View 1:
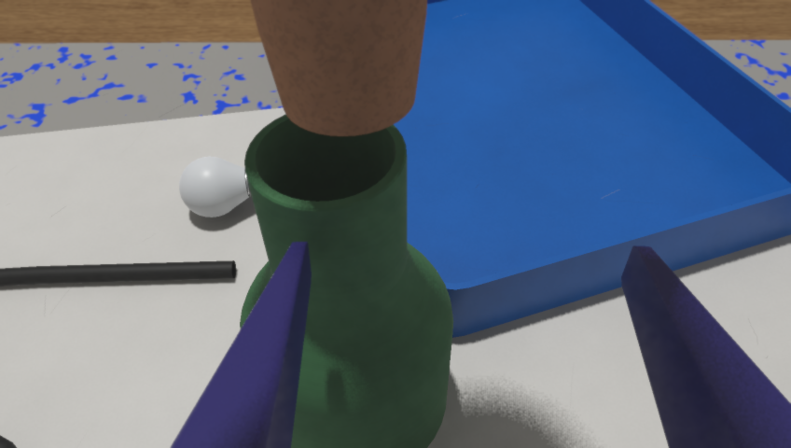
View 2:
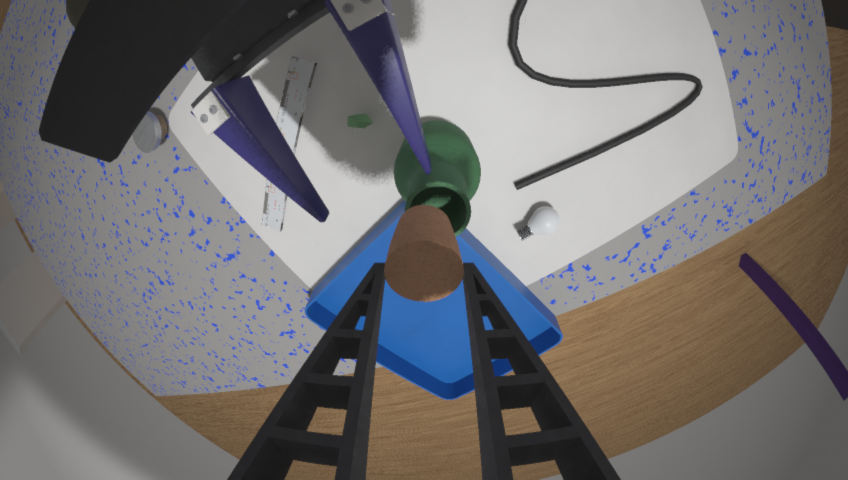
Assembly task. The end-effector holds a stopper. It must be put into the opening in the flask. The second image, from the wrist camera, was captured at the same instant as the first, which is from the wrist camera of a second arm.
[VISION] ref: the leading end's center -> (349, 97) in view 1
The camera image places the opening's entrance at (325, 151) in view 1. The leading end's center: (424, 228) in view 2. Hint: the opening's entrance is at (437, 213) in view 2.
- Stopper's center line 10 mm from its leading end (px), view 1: (344, 48)
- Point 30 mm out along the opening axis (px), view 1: (308, 18)
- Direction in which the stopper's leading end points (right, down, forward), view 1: [0.03, 0.72, 0.69]
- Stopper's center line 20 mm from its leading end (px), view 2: (424, 254)
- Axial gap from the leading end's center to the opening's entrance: 15 mm
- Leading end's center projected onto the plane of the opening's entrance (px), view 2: (424, 214)
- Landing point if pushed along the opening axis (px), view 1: (354, 159)
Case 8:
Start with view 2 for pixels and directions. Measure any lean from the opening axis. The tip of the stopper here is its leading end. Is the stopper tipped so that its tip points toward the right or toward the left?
Its tip points toward the left.
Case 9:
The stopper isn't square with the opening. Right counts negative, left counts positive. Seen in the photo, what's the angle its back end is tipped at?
-2°
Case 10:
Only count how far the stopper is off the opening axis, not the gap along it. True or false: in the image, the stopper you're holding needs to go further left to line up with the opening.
False
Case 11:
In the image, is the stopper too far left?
Yes
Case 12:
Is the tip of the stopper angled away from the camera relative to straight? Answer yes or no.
no
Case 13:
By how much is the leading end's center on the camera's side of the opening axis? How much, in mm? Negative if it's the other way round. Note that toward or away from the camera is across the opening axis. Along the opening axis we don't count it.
-1
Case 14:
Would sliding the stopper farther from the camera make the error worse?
Yes
